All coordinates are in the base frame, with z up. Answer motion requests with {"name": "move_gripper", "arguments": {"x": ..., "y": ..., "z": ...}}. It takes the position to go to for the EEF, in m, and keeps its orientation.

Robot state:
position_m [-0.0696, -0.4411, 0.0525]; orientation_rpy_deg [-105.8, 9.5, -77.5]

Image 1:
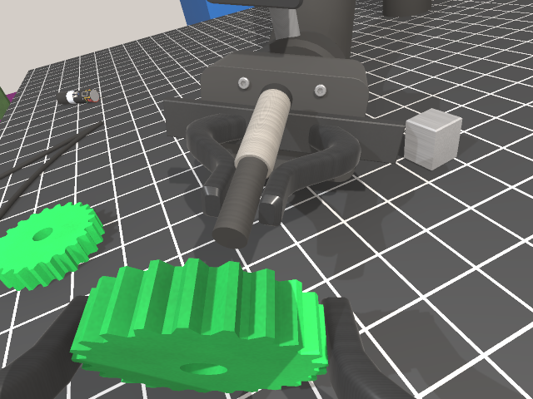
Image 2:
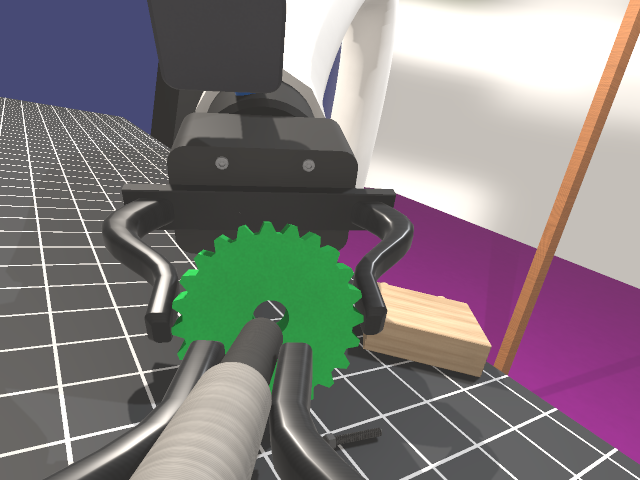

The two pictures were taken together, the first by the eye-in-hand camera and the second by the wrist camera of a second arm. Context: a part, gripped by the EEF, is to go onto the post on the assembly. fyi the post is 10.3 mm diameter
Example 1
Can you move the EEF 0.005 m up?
{"name": "move_gripper", "arguments": {"x": -0.0696, "y": -0.4411, "z": 0.0575}}
